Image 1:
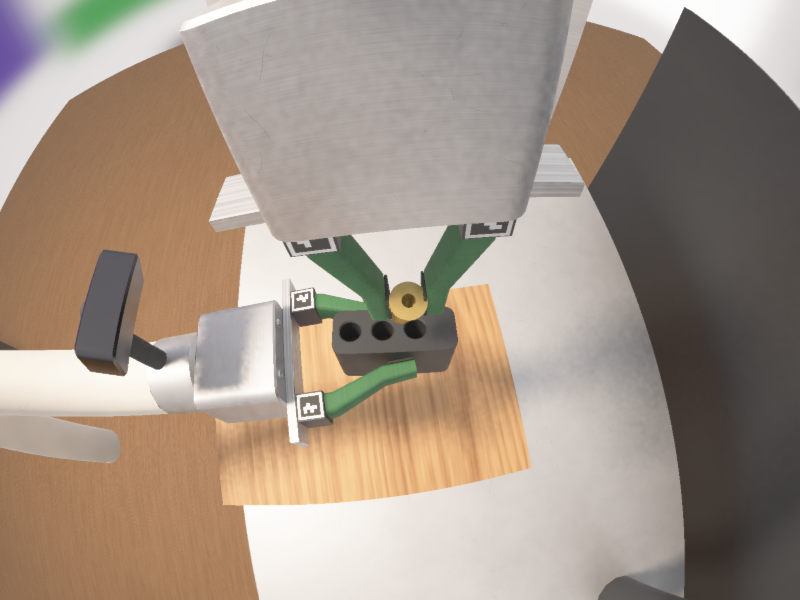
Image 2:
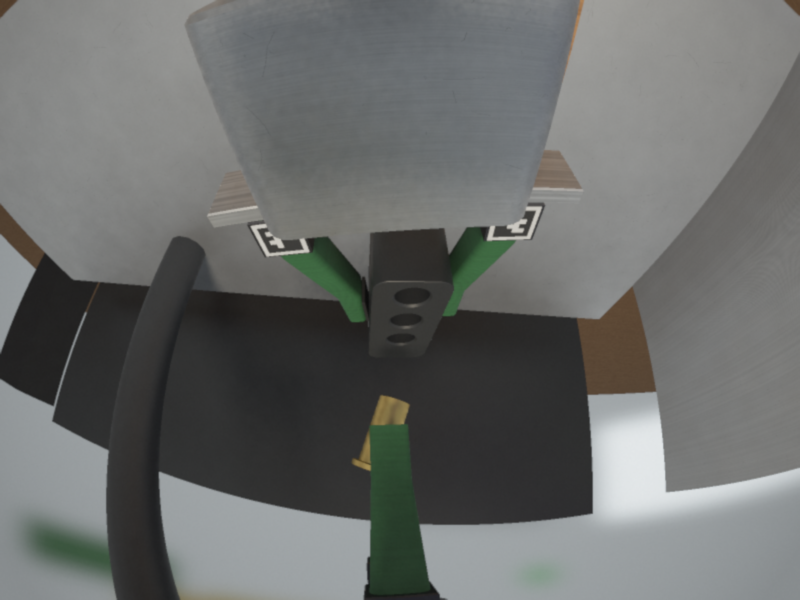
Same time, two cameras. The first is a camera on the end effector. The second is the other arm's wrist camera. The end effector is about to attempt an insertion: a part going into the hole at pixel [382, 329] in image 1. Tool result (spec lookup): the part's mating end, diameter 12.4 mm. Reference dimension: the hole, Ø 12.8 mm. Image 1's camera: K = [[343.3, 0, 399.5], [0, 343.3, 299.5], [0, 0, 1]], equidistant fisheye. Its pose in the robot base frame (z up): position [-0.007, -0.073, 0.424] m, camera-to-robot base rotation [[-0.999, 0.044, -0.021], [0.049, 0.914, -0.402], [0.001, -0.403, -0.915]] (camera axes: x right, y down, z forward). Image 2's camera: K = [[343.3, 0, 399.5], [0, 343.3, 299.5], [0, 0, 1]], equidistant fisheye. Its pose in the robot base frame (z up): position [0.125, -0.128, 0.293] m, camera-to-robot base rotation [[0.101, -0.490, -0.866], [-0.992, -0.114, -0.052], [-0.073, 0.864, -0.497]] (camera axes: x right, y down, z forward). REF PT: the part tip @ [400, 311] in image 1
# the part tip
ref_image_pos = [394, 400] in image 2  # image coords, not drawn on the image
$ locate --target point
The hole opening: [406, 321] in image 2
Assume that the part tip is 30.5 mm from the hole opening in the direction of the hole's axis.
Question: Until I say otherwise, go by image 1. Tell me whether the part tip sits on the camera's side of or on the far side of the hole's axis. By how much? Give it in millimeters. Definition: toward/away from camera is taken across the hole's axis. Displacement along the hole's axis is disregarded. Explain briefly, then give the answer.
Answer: Image 1: tip at [400, 311], hole at [382, 329]
Image 2: tip at [394, 400], hole at [406, 321]
Let g be the gap along the axis, d the offset away from image 1's camera, and s the offset to the right in image 1
s ≈ 10.3 mm
In image 1 it looks 8.2 mm out along the axis: 0.44 g + 0.9 d - 0.05 s = 8.2
In image 2 it looks 31.6 mm out along the axis: 0.9 g + 0.06 d + 0.42 s = 31.6
Solving: g = 30.7 mm, d = -5.3 mm
Answer: 5.3 mm to the camera's side

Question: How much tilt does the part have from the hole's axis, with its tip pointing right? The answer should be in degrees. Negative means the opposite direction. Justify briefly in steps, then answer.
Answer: Tip at [400, 311]
20 mm back along its center line: [405, 304]
If it were straight, that would be at [400, 290]
The difference has a component of 4.1 px right
At about 2.2 px/mm, that's 4.1 / 2.2 = 1.9 mm
Its rear end leans asin(1.9 / 20) = 5° that way, so its tip points left
Answer: -5

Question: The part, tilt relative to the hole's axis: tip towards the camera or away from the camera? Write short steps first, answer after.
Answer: Tip at [400, 311]
20 mm back along its center line: [405, 304]
If it were straight, that would be at [400, 290]
The difference has a component of 12.9 px towards the camera
At about 1.89 px/mm, that's 12.9 / 1.89 = 6.8 mm
Its rear end leans asin(6.8 / 20) = 20° that way, so its tip points away from the camera
Answer: Away

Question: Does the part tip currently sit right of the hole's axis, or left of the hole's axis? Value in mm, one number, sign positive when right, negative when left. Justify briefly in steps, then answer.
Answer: Tip at [400, 311], hole at [382, 329]
Gap along the axis ≈ 30.5 mm
Pushed straight in, it lands at [400, 336]
Its miss has a component of 17.5 px right
Scale that way ≈ 1.7 px/mm
Offset = 17.5 / 1.7 = 10.3 mm
Answer: 10.3
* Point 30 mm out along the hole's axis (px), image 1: [380, 304]
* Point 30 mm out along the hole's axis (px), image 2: [410, 393]
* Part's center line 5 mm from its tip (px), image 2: [391, 412]
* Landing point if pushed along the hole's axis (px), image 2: [391, 331]
